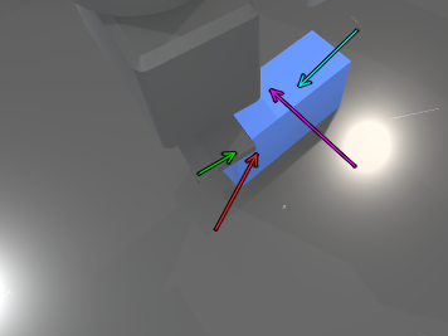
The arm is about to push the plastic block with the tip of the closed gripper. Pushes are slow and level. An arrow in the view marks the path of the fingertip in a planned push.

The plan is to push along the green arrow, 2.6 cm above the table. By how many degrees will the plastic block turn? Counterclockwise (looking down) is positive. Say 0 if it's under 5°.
0
